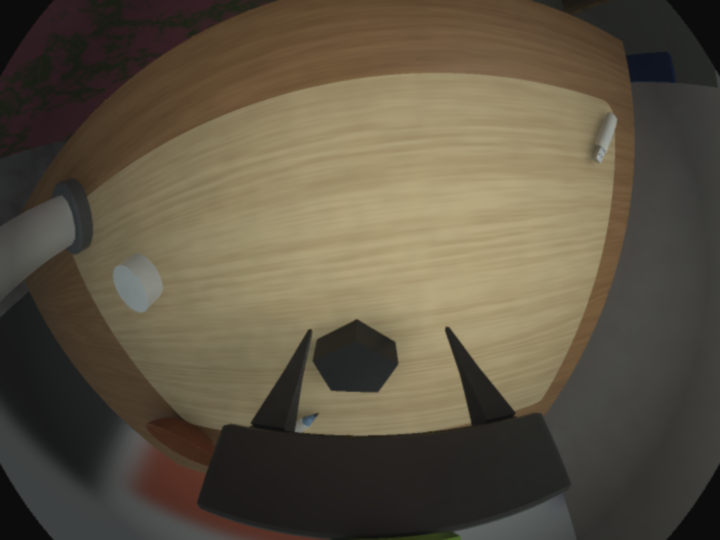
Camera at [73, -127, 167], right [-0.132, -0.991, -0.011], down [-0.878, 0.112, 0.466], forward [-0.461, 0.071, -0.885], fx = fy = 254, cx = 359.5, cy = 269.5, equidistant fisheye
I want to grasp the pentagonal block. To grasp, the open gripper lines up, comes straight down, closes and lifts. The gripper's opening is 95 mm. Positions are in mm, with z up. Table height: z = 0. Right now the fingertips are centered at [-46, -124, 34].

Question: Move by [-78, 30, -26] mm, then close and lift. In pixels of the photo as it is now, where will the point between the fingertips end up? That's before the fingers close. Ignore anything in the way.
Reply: [354, 374]

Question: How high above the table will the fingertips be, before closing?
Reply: 8 mm

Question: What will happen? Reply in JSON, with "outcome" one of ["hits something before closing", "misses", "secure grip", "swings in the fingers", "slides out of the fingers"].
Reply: {"outcome": "secure grip"}

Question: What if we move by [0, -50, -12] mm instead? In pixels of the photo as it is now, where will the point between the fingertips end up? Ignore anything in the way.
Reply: [445, 311]
